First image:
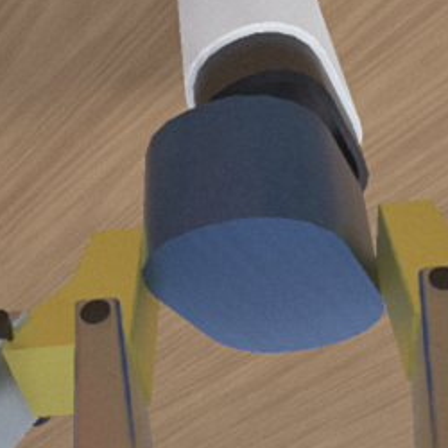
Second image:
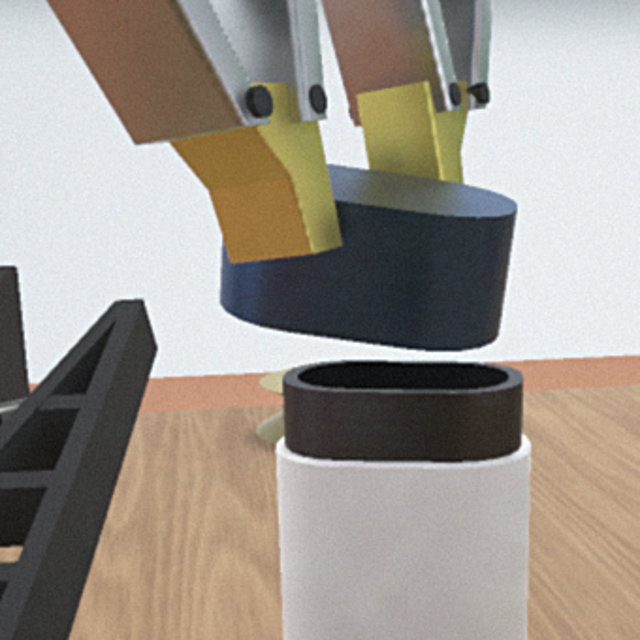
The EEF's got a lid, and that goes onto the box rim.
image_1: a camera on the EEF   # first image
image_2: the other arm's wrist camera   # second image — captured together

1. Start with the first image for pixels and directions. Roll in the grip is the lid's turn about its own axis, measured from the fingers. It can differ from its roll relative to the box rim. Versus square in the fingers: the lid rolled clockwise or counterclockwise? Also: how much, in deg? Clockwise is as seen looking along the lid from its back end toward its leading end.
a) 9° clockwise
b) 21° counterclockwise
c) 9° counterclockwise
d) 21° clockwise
b
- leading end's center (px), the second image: [362, 314]
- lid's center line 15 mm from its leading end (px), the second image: [369, 236]

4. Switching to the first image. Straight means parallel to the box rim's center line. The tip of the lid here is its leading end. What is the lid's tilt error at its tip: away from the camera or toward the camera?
The tip is off by 9° toward the camera.

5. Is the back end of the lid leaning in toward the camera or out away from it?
away
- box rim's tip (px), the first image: [287, 158]

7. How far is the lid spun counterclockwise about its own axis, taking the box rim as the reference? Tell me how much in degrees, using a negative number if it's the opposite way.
-1

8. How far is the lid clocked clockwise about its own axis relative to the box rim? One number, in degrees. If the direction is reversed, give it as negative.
+1
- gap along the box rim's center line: 12.6 mm
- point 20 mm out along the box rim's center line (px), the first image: [302, 227]

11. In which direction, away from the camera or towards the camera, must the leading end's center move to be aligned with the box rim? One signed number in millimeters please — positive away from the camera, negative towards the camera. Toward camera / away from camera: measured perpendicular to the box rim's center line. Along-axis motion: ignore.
+5.9

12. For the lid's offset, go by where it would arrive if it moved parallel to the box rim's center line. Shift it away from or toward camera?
Away
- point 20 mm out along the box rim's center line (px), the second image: [403, 273]
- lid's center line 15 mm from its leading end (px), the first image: [267, 252]
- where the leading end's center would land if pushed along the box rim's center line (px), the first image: [254, 144]
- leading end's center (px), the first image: [262, 186]
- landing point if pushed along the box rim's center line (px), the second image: [363, 379]

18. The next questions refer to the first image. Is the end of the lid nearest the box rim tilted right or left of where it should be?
right

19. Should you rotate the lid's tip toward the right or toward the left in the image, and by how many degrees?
Toward the left, 5°

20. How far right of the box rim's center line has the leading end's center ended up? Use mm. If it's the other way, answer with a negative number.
-6.2

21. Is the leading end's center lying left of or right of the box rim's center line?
left
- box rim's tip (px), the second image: [404, 375]
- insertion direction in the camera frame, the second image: [-0.01, 0.97, 0.25]
